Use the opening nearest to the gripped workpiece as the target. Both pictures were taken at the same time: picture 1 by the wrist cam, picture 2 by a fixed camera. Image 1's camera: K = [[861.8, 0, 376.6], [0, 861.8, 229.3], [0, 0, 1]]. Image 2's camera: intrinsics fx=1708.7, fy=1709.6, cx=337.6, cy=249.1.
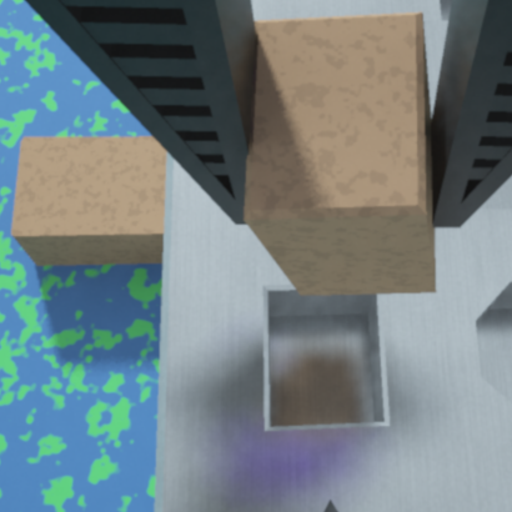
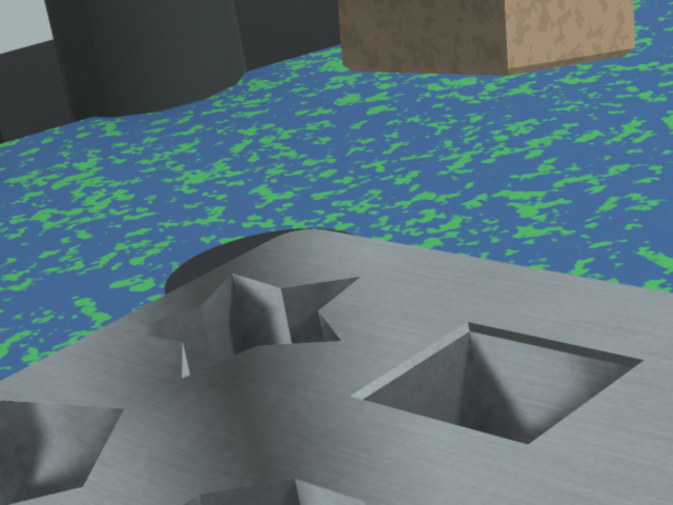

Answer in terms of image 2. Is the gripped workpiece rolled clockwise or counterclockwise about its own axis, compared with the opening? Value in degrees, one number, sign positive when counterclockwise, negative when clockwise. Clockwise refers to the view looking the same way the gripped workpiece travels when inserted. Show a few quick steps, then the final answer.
Across its lower end, its midline runs from (412, 62) to (568, 65)
Matched to the opening, that would run from (408, 63) to (572, 65)
So it's rolled about 3° clockwise
Answer: -3

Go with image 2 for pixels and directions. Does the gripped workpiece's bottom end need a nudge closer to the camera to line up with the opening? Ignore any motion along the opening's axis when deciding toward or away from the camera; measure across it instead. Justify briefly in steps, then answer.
Image 2: lower end at (486, 64), opening at (495, 378)
Image 1: lower end at (368, 215), opening at (324, 353)
Let g be the gap along the axis, d the offset away from image 2's camera, and s the offset to the right in image 2
s ≈ 4.8 mm
In image 2 it looks 37.1 mm out along the axis: 0.9 g + 0.44 d - 0.01 s = 37.1
In image 1 it looks 23.6 mm out along the axis: 0.24 g - 0.78 d + 0.57 s = 23.6
Solving: g = 47.2 mm, d = -12.2 mm
Answer: No

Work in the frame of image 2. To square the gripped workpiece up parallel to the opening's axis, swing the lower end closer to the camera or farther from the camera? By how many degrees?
Farther, 10 deg

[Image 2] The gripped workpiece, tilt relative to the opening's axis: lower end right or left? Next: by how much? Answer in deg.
Left, 5 deg

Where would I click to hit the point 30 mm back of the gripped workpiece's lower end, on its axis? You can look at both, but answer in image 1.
(345, 142)

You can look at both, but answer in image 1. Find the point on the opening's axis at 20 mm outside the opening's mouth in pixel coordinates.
(329, 328)

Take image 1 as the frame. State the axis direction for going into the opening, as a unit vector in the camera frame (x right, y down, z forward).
[-0.10, 0.37, 0.92]

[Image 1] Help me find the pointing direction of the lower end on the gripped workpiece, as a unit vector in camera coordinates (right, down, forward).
[0.10, 0.31, 0.95]

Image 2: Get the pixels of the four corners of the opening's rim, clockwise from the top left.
(359, 394), (468, 325), (634, 361), (526, 439)

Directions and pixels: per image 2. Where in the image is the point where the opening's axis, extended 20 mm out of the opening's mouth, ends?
(474, 243)

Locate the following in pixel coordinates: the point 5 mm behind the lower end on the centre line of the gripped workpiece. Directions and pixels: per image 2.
(484, 22)

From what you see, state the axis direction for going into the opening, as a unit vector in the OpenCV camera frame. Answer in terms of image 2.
[0.17, 0.92, 0.36]

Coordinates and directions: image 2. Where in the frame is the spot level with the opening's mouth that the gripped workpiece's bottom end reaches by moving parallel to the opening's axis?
(537, 414)

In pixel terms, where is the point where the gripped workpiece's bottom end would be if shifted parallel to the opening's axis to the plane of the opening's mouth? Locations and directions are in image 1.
(349, 299)
